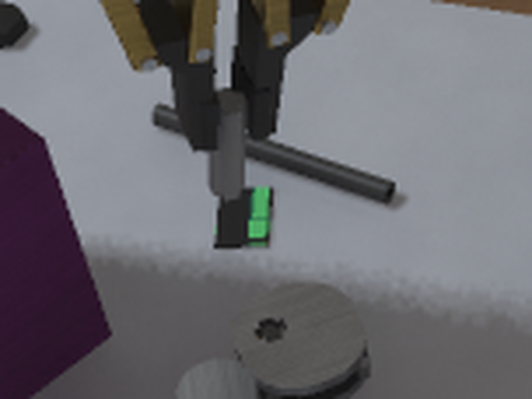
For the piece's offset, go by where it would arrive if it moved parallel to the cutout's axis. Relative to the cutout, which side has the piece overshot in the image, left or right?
Left
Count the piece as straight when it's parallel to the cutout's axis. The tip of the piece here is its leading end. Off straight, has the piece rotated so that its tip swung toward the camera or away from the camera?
Away from the camera
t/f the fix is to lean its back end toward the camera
false
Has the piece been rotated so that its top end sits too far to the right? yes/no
yes
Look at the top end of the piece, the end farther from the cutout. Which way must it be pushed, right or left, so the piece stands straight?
Left
